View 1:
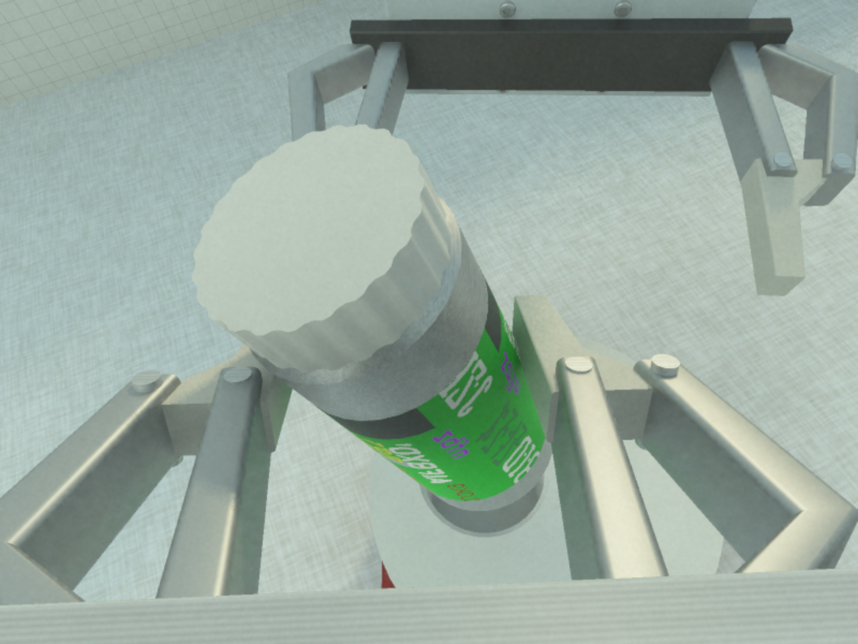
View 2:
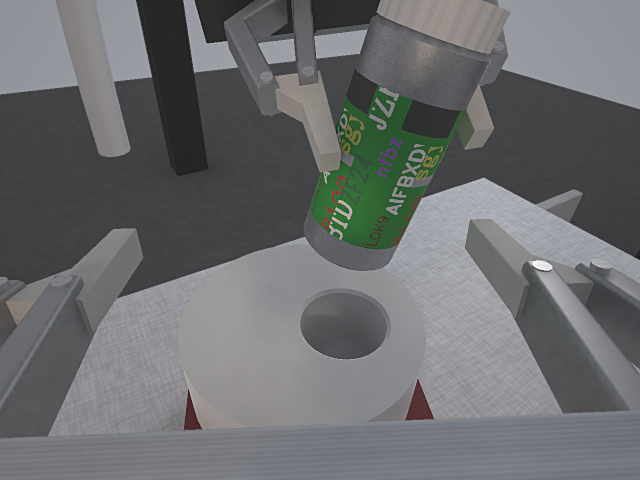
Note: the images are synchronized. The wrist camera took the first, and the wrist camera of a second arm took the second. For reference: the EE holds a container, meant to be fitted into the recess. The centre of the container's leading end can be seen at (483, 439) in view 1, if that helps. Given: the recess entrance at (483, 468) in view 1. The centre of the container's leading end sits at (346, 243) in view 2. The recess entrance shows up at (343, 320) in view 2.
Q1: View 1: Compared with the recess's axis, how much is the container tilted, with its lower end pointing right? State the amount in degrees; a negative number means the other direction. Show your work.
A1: Lower end at (483, 439)
50 mm back along its center line: (420, 363)
If it were straight, that would be at (480, 357)
The difference has a component of 60.3 px left
At about 4.68 px/mm, that's 60.3 / 4.68 = 12.9 mm
Its tail end leans asin(12.9 / 50) = 15° that way, so its lower end points right
Final answer: +15
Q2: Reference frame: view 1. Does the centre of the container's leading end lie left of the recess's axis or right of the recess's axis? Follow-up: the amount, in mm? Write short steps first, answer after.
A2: Lower end at (483, 439), recess at (483, 468)
Gap along the axis ≈ 44.5 mm
Pushed straight in, it lands at (485, 483)
Its miss has a component of 1.5 px right
Scale that way ≈ 2.85 px/mm
Offset = 1.5 / 2.85 = 0.5 mm
Final answer: 0.5 mm right
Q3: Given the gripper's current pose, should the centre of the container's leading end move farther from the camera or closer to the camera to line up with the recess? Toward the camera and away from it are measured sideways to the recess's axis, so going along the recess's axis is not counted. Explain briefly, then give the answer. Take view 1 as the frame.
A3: View 1: lower end at (483, 439), recess at (483, 468)
View 2: lower end at (346, 243), recess at (343, 320)
Let g be the gap along the axis, d the offset away from view 1's camera, and s the offset to the right in view 1
s ≈ 0.5 mm
In view 1 it looks 8.0 mm out along the axis: 0.29 g + 0.96 d = 8.0
In view 2 it looks 33.6 mm out along the axis: 0.67 g - 0.72 d - 0.18 s = 33.6
Solving: g = 44.7 mm, d = -5.2 mm
Final answer: Farther
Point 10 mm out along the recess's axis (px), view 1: (482, 459)
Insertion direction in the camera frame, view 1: [0.09, 0.52, 0.85]
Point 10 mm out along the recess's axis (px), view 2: (344, 306)
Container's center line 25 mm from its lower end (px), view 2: (366, 194)
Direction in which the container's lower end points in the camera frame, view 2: [-0.28, 0.79, 0.55]
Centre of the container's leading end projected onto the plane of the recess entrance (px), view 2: (340, 313)
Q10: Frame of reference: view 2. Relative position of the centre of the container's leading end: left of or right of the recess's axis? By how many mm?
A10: 1.8 mm left
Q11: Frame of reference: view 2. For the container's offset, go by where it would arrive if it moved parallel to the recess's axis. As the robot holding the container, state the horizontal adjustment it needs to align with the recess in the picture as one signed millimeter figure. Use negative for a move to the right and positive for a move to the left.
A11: -1.8 mm
